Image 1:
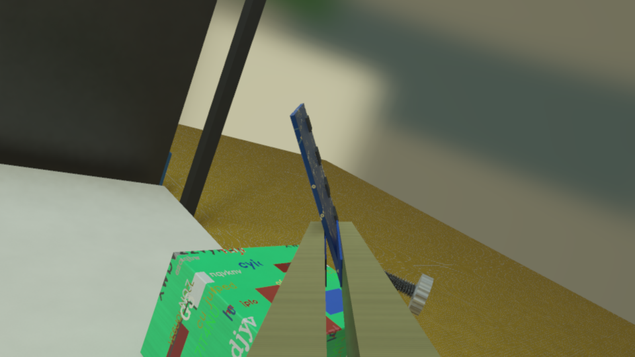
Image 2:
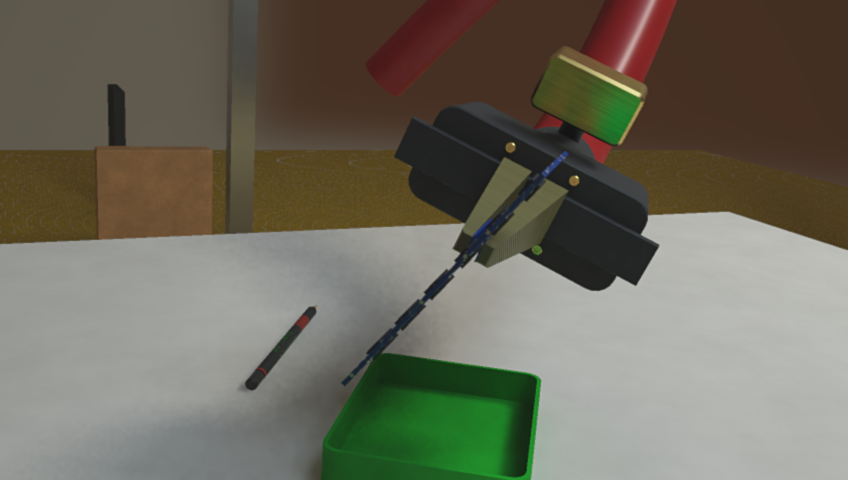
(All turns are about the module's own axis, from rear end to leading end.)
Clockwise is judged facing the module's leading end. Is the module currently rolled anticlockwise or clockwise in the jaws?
clockwise
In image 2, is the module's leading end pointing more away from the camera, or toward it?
toward
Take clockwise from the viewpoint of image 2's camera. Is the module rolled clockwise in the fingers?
yes
